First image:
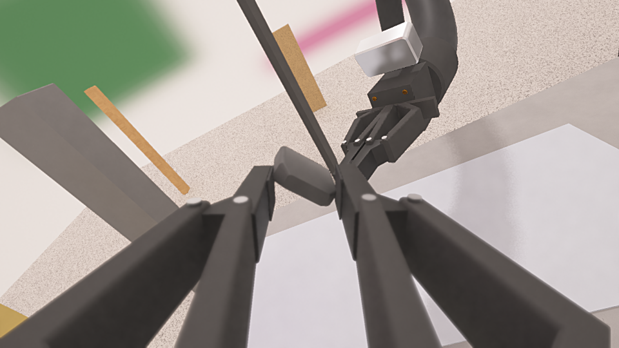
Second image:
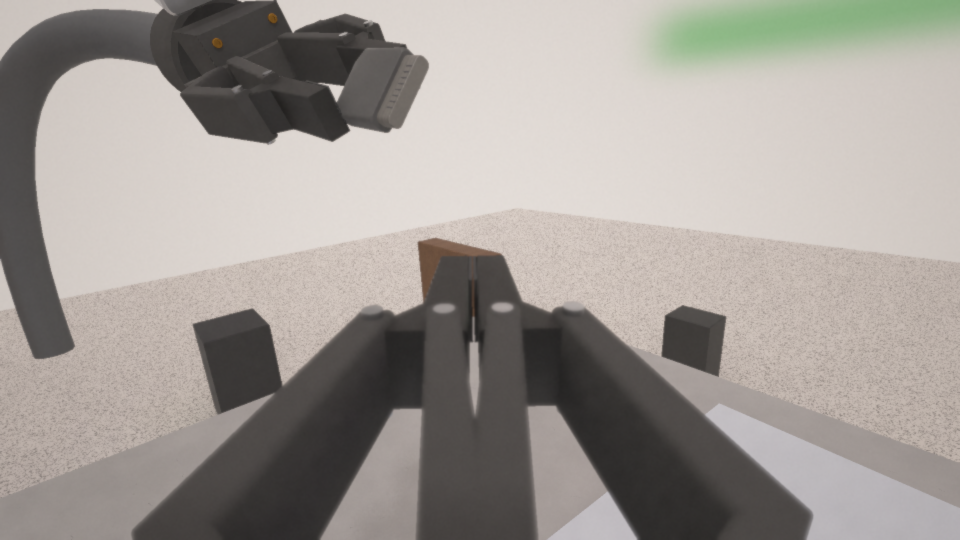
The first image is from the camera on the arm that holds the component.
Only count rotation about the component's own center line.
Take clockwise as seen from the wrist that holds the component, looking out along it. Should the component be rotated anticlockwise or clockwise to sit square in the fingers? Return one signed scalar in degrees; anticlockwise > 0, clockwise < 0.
+31
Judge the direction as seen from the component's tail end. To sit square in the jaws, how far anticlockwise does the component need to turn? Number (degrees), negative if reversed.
+31
